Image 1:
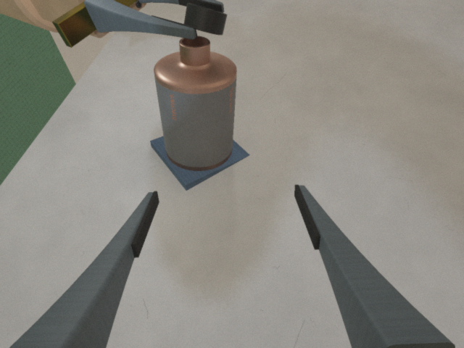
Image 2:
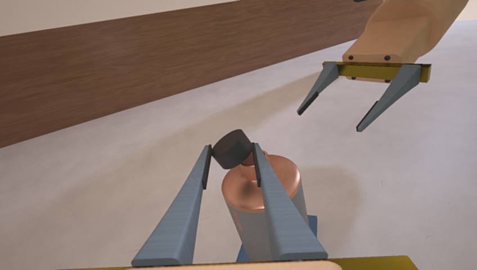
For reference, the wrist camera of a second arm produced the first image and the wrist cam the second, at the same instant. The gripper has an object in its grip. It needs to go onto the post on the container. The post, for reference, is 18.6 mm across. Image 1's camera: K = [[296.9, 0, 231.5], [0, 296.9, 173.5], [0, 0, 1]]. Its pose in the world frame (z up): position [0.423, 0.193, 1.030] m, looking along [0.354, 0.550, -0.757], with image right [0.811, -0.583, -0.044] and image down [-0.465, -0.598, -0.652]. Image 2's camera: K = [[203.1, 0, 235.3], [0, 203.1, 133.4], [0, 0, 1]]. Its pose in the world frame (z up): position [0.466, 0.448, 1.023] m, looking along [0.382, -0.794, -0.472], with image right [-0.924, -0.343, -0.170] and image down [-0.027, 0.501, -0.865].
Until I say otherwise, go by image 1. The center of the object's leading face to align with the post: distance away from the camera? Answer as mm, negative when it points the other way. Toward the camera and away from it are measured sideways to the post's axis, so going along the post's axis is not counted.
-7.5
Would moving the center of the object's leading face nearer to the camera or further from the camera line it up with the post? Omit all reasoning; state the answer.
Nearer
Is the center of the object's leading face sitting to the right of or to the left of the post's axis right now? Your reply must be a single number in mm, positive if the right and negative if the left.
5.5
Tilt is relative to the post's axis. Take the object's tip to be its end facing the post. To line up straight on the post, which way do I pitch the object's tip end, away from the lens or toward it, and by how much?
Away from the lens, 14°
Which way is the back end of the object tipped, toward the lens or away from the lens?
Away from the lens
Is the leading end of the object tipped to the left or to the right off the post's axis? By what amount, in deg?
Left, 13°
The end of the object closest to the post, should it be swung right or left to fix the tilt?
It should be swung right.
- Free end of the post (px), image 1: (194, 41)
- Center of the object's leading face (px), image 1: (203, 29)
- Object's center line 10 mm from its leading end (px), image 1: (207, 11)
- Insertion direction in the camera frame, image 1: [-0.04, 0.70, 0.71]
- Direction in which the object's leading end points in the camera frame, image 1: [-0.25, 0.84, 0.48]
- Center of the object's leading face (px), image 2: (237, 155)
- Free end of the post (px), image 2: (253, 157)
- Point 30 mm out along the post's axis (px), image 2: (240, 113)
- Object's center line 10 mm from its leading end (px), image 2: (227, 143)
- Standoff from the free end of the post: 4.1 mm
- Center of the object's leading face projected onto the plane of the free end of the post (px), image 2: (238, 160)
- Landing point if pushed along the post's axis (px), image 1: (203, 36)
